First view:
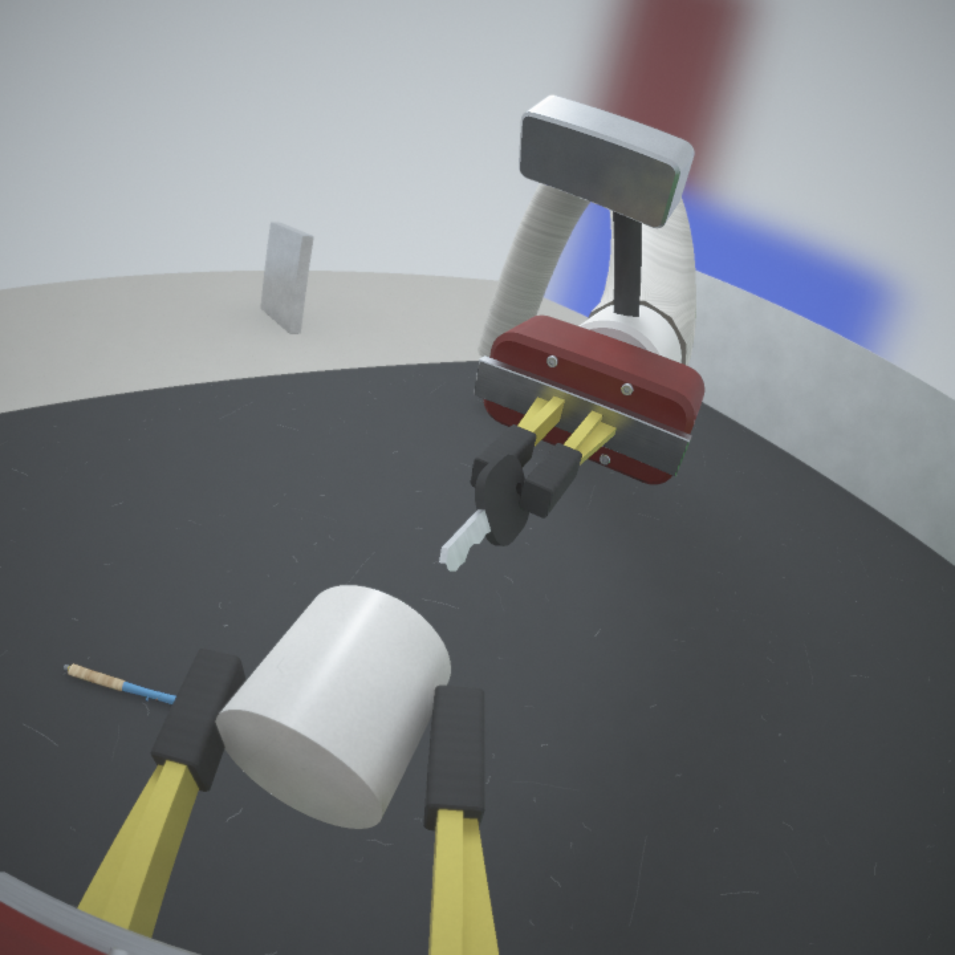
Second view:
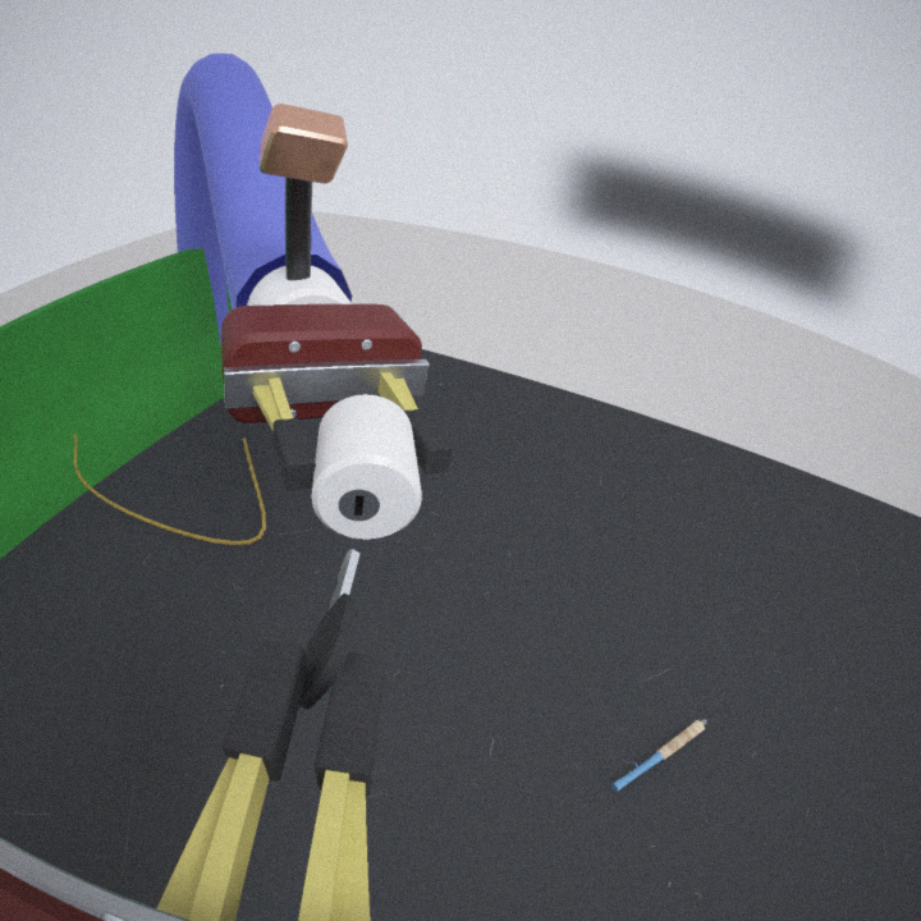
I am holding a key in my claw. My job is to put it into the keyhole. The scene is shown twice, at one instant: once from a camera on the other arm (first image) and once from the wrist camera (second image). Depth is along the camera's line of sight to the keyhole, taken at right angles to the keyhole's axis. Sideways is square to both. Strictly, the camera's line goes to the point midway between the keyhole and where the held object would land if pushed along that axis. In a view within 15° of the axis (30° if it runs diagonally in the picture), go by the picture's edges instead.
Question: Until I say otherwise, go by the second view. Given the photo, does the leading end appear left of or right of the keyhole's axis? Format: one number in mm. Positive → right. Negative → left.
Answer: -2.5
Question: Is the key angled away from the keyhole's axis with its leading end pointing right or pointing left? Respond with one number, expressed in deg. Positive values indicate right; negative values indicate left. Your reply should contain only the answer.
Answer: 10.5
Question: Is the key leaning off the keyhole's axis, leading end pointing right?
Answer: Yes
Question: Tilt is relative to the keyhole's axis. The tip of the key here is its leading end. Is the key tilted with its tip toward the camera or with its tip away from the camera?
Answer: It's tilted 6.3° with its tip away from the camera.
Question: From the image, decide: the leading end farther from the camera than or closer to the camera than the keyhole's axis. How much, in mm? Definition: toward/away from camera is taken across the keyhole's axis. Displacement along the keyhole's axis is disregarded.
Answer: Closer, 6.6 mm
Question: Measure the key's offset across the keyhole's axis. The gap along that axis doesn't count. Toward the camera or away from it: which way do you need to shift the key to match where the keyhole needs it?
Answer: Away
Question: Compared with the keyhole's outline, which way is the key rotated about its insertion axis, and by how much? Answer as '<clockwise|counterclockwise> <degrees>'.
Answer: clockwise 23.2
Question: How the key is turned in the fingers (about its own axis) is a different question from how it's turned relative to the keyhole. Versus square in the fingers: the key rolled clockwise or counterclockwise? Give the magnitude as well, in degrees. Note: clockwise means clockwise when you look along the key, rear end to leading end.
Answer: Clockwise, 27.1°
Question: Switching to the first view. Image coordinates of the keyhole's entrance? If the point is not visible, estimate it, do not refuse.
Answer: (389, 649)
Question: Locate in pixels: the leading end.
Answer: (443, 566)
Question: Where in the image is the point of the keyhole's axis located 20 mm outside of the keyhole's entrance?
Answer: (420, 600)
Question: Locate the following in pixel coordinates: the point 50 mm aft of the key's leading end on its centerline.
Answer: (520, 481)
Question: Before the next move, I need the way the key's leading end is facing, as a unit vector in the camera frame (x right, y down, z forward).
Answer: [-0.48, 0.46, -0.75]
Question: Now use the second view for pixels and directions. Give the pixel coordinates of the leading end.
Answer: (351, 553)
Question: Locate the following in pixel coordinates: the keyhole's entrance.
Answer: (358, 505)
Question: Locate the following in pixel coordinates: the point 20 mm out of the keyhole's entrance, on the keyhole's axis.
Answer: (359, 547)
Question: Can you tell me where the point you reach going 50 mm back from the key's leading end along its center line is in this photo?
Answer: (314, 693)
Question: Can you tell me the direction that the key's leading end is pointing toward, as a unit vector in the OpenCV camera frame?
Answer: [0.01, -0.48, 0.87]
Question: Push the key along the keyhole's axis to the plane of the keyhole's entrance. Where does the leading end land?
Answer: (351, 490)
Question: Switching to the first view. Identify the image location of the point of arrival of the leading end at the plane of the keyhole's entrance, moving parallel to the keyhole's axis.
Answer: (401, 635)
